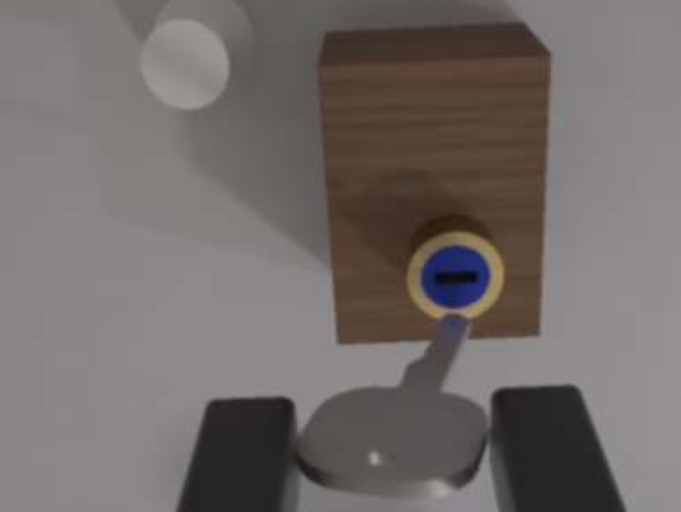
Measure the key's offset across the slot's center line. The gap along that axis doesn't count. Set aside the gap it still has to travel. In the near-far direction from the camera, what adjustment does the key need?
Move it nearer the camera.
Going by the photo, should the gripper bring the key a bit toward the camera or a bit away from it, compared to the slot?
A bit toward the camera, 6.6 mm.
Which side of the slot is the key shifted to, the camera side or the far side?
The far side, 6.6 mm.
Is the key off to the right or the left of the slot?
It's off to the left.
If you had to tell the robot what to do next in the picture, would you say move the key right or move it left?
I'd say move it right.
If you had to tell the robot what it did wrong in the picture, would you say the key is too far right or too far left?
I'd say it's too far left.
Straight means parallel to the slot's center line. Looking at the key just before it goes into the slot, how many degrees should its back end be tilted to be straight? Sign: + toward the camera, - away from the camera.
-6°
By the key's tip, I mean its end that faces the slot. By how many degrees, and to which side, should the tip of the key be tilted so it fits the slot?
15° to the left
